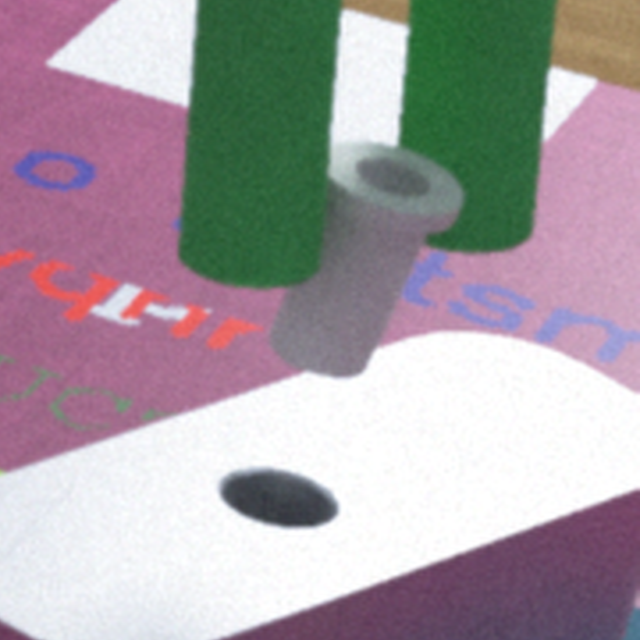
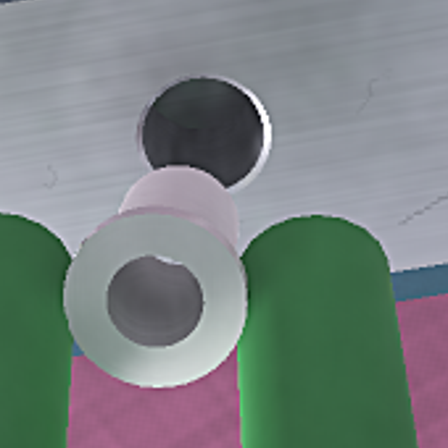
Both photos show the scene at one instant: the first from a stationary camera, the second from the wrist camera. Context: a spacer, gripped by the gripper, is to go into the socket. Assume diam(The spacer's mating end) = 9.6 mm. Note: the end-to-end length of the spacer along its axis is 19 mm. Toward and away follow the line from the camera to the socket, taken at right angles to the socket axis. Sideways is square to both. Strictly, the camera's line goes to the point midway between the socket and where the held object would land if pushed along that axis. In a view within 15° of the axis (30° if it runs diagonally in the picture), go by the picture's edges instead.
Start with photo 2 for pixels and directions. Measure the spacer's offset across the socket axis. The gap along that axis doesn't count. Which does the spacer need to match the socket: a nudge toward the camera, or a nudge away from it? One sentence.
It needs a nudge toward the camera.
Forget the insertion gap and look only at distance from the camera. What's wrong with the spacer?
Too far from the camera.
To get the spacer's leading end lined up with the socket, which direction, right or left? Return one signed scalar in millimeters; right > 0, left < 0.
2
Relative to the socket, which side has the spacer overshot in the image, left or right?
Left
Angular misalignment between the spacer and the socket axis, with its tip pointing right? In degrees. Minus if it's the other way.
5
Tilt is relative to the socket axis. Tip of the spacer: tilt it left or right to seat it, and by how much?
Left by 5°
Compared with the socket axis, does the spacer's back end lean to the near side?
Yes
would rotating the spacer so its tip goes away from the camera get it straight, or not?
no
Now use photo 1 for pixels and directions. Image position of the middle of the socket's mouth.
(278, 497)
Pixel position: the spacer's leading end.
(318, 351)
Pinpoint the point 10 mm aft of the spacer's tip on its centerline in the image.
(356, 263)
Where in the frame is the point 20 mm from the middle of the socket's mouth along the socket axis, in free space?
(323, 317)
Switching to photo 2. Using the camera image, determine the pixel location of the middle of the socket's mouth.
(203, 138)
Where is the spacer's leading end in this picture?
(179, 223)
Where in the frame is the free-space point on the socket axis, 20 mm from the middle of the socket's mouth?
(208, 224)
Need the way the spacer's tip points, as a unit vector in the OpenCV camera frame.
[0.07, -0.32, 0.95]
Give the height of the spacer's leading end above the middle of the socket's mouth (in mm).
15
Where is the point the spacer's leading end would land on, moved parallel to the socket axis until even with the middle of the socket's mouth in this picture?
(177, 160)
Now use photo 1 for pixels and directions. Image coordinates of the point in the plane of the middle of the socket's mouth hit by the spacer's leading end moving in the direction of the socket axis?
(285, 483)
